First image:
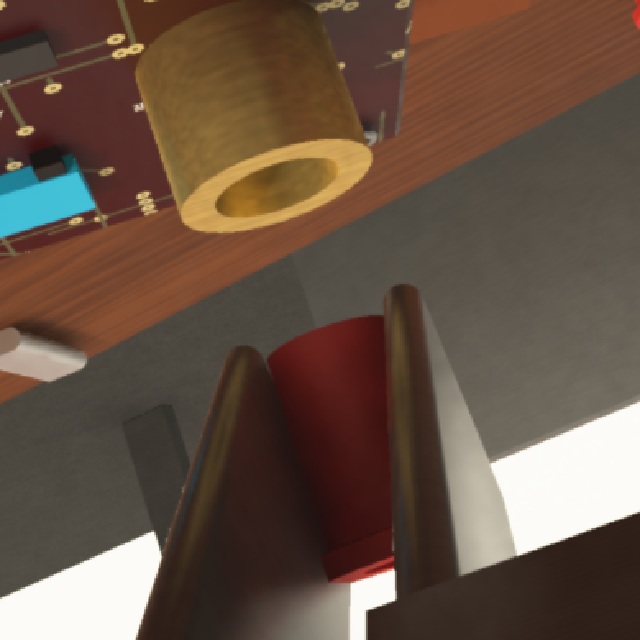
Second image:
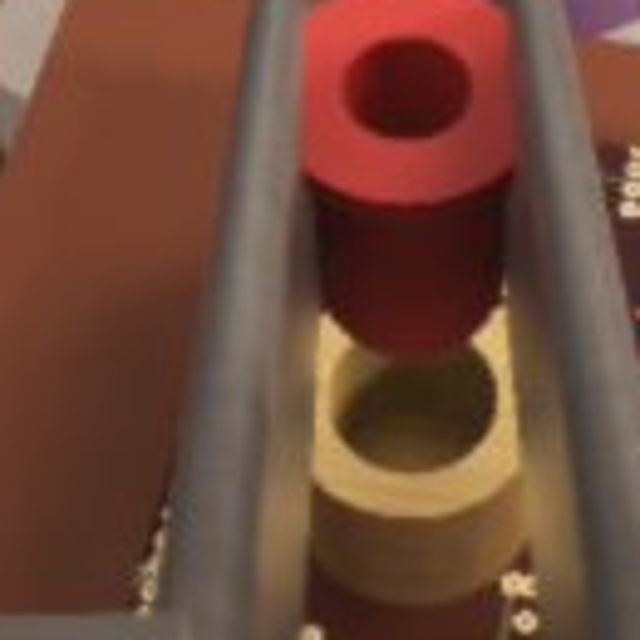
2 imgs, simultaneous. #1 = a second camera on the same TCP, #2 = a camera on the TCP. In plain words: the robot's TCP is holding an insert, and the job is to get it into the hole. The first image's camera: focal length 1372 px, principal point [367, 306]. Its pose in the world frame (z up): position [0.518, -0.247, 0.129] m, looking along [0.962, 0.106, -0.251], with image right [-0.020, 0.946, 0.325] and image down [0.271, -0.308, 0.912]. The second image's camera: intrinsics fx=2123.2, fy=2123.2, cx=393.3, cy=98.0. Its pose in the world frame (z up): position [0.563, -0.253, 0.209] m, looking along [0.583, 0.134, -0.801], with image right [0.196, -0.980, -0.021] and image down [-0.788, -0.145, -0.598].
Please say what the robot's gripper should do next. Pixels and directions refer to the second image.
It's lined up and straight, so push it straight in.
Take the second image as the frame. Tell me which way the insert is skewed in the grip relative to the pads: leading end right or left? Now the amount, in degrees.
0°
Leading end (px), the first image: [328, 341]
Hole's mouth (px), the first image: [277, 188]
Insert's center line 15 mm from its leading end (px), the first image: [388, 514]
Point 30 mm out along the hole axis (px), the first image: [394, 525]
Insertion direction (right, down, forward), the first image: [-0.32, -0.91, 0.25]
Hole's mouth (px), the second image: [412, 396]
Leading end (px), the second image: [411, 279]
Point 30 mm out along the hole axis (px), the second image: [404, 120]
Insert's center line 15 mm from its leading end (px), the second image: [407, 130]
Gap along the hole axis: 14 mm
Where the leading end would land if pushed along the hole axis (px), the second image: [414, 395]
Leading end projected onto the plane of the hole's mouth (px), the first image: [276, 188]
